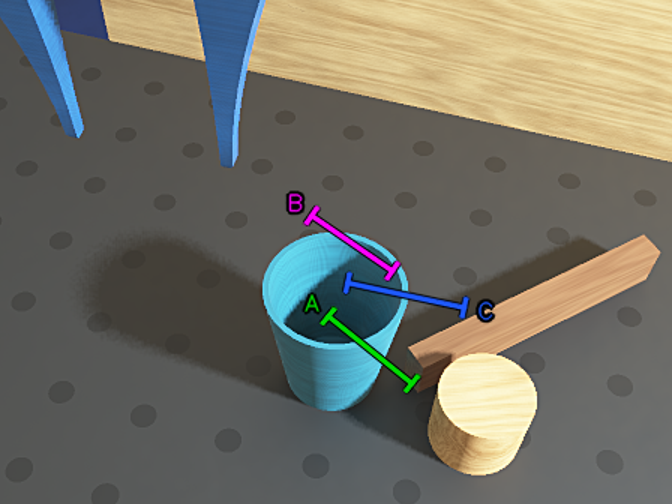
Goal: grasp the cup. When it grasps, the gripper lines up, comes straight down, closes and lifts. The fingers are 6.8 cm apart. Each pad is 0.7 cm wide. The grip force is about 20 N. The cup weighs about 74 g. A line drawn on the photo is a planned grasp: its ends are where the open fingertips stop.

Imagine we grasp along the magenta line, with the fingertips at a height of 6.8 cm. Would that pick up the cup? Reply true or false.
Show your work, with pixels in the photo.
Open fingertips: (311, 215) and (392, 271)
Way in: clear.
Between the pads: nothing. They close 0.4 cm to the side of it.
Answer: false
